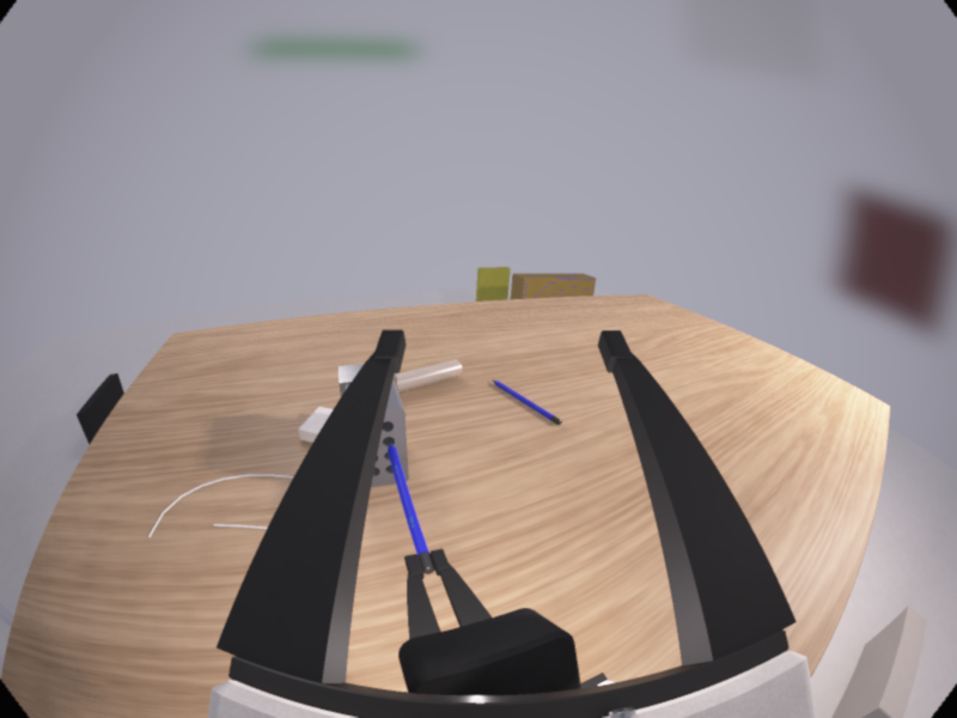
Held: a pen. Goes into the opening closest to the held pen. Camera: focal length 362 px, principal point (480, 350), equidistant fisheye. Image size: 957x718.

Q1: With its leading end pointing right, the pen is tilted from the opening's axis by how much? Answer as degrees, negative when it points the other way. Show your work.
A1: Leading end at (389, 441)
50 mm back along its center line: (399, 476)
If it were straight, that would be at (399, 476)
The difference has a component of 0.1 px right
At about 1.19 px/mm, that's 0.1 / 1.19 = 0.1 mm
Its back end leans asin(0.1 / 50) = 0° that way
So: 0

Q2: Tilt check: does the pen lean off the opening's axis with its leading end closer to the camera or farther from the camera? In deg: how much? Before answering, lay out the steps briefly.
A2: Leading end at (389, 441)
50 mm back along its center line: (399, 476)
If it were straight, that would be at (399, 476)
The difference has a component of 0.2 px farther from the camera
At about 0.87 px/mm, that's 0.2 / 0.87 = 0.2 mm
Its back end leans asin(0.2 / 50) = 0° that way
So: 0°

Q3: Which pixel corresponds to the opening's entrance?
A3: (388, 441)

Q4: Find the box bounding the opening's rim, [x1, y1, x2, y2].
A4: [382, 436, 394, 446]

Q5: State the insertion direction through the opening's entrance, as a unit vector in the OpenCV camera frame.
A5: [-0.36, -0.38, 0.85]

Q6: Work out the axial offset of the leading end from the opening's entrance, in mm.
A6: 1.4 mm

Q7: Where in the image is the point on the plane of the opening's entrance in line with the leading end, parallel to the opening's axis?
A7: (389, 440)
